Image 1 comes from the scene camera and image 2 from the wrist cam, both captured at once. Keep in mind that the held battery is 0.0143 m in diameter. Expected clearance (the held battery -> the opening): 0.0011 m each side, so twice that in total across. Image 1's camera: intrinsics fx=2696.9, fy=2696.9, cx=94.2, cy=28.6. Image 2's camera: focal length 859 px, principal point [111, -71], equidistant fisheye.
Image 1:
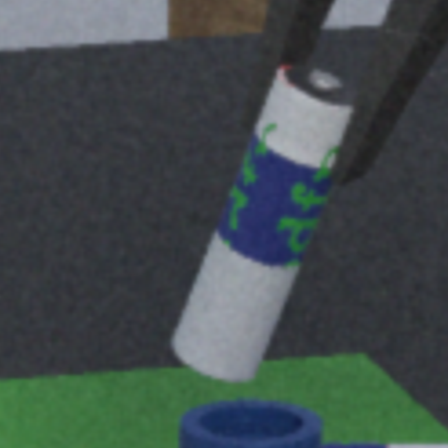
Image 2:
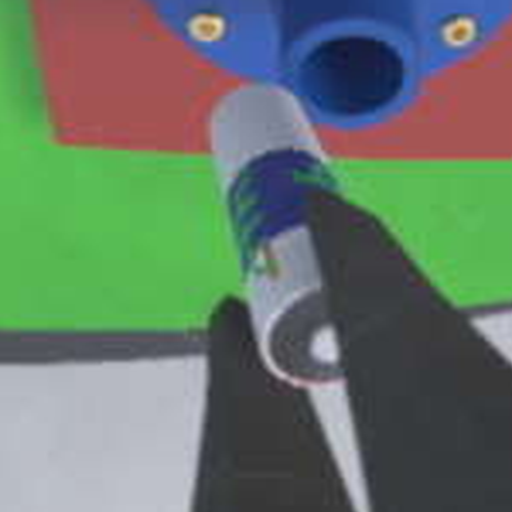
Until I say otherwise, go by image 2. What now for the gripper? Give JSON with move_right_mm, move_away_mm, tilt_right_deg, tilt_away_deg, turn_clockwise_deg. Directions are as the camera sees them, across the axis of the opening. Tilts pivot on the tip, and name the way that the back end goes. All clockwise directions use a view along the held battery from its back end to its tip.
{"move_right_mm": 14.4, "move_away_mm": -4.1, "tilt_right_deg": -12, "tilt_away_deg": 18, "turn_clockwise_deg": 0}
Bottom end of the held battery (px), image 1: [213, 358]
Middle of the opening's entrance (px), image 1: [251, 421]
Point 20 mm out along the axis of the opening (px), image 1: [251, 297]
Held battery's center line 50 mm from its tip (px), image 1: [322, 85]
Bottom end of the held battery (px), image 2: [256, 125]
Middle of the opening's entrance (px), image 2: [351, 77]
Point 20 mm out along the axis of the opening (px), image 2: [357, 175]
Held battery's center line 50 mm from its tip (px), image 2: [331, 336]
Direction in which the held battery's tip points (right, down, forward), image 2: [0.00, -0.22, 0.98]
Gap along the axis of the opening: 5.9 mm
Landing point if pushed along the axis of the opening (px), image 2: [257, 98]
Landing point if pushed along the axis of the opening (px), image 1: [213, 393]
